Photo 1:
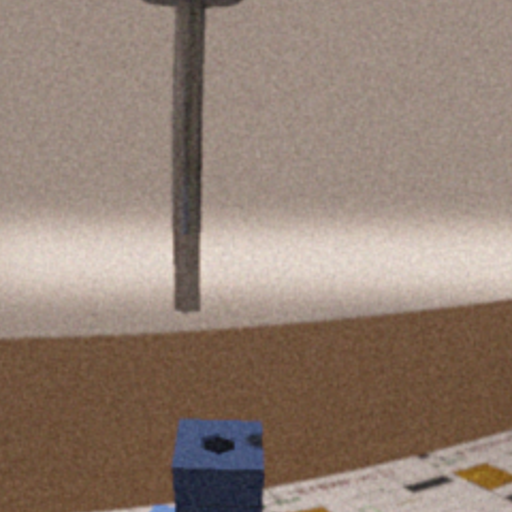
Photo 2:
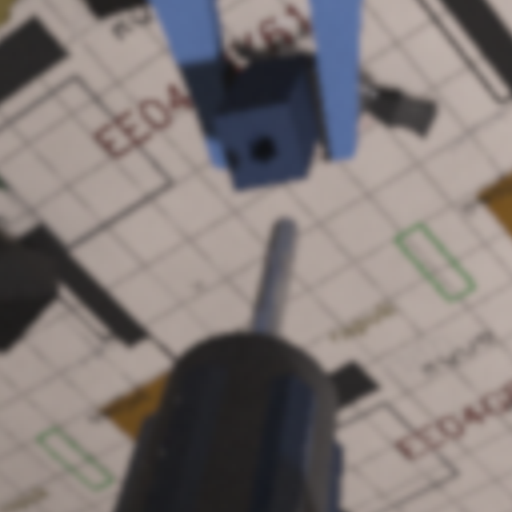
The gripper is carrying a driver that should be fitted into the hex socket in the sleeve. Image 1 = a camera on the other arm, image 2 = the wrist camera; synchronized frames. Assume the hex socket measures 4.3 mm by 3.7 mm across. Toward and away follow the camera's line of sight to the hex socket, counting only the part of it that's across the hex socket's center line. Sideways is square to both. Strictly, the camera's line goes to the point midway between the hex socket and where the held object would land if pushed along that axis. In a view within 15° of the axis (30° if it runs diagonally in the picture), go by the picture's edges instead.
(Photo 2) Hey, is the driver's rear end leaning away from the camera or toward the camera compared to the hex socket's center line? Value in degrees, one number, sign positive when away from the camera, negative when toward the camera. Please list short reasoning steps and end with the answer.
If it were straight, the driver would be seen about 24° from end-on
It's seen about 27° from end-on
Its rear end leans 27 - 24 = 3° away from the camera, so its tip points toward the camera
Answer: 3
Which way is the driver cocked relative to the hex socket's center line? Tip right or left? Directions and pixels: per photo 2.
Left
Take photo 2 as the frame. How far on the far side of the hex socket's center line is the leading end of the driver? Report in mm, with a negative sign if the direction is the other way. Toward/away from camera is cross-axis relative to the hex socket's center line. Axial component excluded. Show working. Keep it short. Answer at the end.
Photo 2: tip at (286, 227), hex socket at (260, 148)
Photo 1: tip at (187, 310), hex socket at (219, 443)
Let g be the gap along the axis, d the offset away from photo 2's camera, and s the offset to the right in photo 2
s ≈ 6.8 mm
In photo 2 it looks 8.2 mm out along the axis: 0.37 g + 0.93 d - 0.05 s = 8.2
In photo 1 it looks 16.5 mm out along the axis: 0.84 g + 0.44 d + 0.31 s = 16.5
Solving: g = 15.6 mm, d = 3.0 mm
Answer: 3.0
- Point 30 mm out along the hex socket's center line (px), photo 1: (219, 208)
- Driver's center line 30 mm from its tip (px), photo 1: (188, 65)
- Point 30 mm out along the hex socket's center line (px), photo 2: (224, 234)
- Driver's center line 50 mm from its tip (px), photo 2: (239, 459)
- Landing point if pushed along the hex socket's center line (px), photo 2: (299, 184)
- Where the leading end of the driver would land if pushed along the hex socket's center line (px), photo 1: (190, 417)
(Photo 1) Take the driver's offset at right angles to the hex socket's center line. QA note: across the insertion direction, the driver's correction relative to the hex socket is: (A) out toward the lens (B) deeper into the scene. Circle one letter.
A
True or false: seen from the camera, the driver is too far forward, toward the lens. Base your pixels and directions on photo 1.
False
